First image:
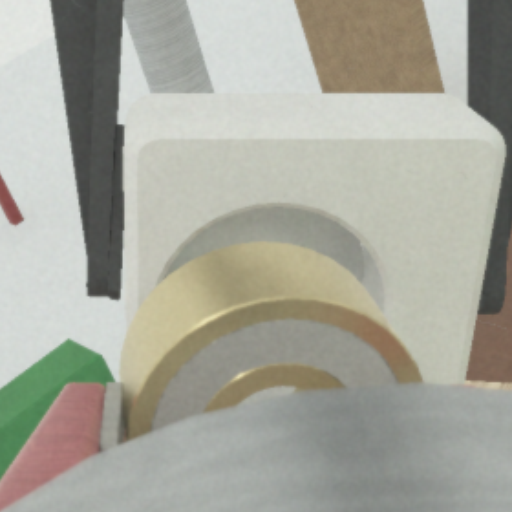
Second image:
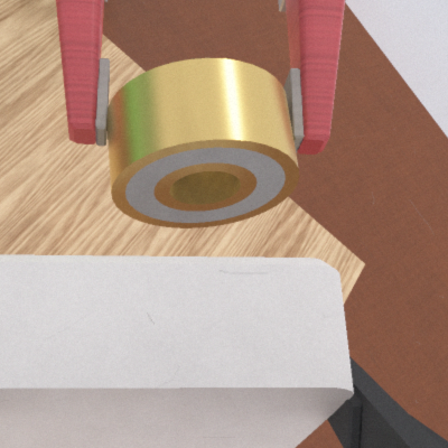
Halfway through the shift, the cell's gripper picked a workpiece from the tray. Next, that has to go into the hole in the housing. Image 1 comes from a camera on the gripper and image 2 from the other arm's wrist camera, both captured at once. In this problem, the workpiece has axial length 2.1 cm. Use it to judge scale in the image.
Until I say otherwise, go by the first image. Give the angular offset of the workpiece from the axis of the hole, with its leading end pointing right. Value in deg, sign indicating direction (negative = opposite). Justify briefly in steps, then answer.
Leading end at (253, 368)
10 mm back along its center line: (265, 399)
If it were straight, that would be at (260, 400)
The difference has a component of 4.5 px right
At about 6.66 px/mm, that's 4.5 / 6.66 = 0.7 mm
Its back end leans asin(0.7 / 10) = 4° that way, so its leading end points left
Answer: -4
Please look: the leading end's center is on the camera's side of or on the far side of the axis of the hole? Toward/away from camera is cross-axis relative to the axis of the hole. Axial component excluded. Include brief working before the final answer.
The first image: leading end at (253, 368), hole at (271, 319)
The second image: leading end at (205, 188), hole at (176, 319)
Let g be the gap along the axis, d the offset away from the first image's camera, and s the offset to the right in the first image
s ≈ -5.0 mm
In the first image it looks 6.8 mm out along the axis: 0.45 g + 0.89 d + 0.03 s = 6.8
In the second image it looks 29.7 mm out along the axis: 0.95 g - 0.31 d + 0.11 s = 29.7
Solving: g = 29.5 mm, d = -7.1 mm
Answer: camera's side
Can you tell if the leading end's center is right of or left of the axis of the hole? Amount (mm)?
5.0 mm left
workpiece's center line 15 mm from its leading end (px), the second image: (198, 132)
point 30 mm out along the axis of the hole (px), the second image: (174, 198)
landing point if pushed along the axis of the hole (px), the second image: (210, 311)
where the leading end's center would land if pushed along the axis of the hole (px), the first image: (236, 292)
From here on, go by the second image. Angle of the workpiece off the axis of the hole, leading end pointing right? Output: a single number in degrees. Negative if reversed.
4
